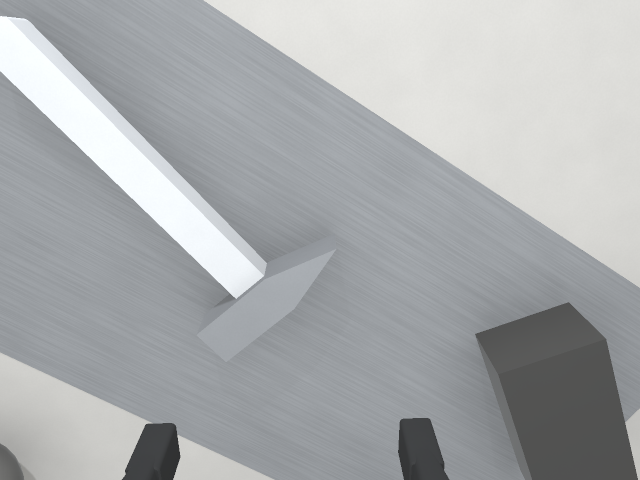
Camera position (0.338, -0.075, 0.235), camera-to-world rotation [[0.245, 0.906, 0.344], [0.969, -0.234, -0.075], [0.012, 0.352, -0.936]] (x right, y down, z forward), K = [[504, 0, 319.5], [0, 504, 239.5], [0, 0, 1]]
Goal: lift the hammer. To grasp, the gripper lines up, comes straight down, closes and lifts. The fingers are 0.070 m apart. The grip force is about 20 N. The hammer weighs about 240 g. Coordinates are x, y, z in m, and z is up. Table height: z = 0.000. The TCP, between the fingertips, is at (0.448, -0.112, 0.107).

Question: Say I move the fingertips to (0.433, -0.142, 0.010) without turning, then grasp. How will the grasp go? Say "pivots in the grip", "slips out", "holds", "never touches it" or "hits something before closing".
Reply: hits something before closing

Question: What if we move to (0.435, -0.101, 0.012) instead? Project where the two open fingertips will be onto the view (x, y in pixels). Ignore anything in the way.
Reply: (238, 273) and (382, 270)

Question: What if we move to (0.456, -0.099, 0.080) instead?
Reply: (236, 395) and (423, 391)
